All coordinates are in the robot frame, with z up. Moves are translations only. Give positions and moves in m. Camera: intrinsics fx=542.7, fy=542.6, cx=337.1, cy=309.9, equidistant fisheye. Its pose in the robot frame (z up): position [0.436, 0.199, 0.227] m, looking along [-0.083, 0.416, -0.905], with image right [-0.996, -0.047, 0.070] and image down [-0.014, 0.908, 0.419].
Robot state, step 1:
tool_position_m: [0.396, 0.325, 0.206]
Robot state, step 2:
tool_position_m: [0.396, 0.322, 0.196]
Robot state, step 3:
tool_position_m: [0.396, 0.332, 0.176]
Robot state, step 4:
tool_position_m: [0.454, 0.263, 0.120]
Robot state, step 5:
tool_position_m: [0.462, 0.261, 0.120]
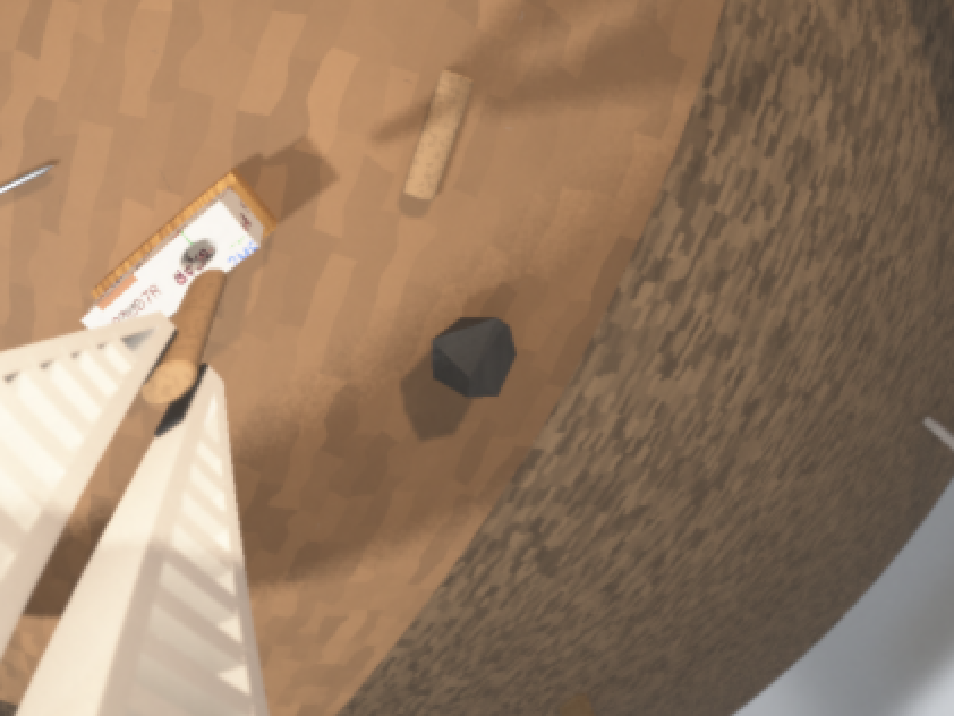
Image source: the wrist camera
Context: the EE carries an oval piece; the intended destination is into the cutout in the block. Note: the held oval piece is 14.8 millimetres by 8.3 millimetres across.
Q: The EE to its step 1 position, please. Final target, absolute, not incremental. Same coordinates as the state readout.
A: [0.396, 0.325, 0.206]
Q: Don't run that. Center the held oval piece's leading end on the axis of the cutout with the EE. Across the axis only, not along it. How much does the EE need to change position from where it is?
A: [0.009, 0.004, 0.000]
